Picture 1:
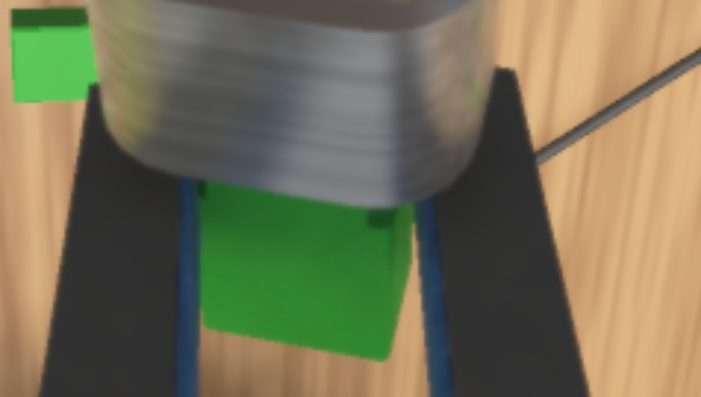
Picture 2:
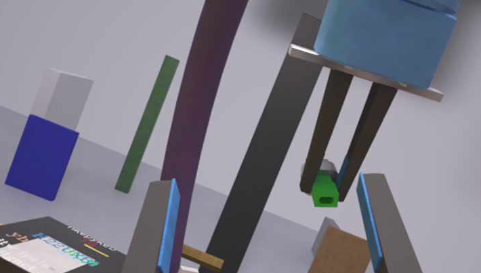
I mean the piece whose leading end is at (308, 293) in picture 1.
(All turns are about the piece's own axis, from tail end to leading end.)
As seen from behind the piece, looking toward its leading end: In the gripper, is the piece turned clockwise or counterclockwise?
clockwise

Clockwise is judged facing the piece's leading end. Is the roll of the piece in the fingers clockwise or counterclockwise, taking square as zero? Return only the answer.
counterclockwise
